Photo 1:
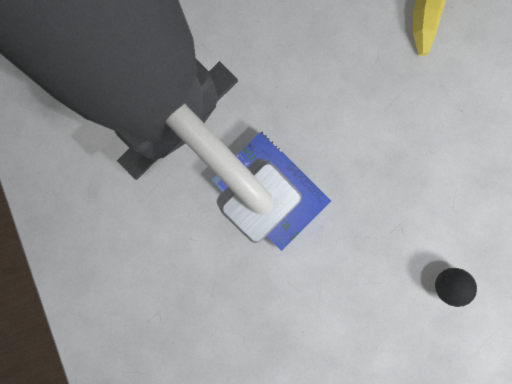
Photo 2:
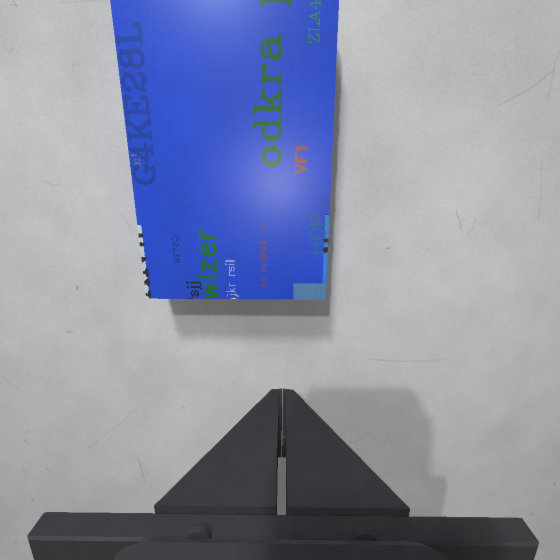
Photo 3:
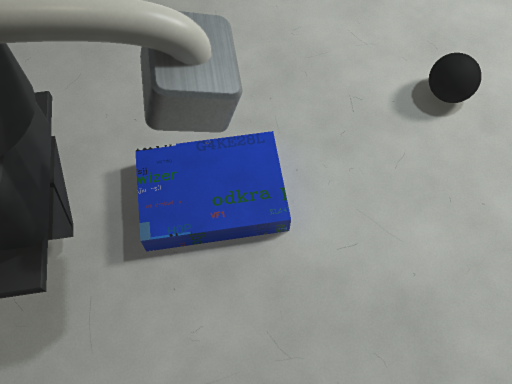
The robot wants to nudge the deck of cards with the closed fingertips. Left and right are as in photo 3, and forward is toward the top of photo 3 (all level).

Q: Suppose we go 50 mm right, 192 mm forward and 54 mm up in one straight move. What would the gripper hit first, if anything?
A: Nothing
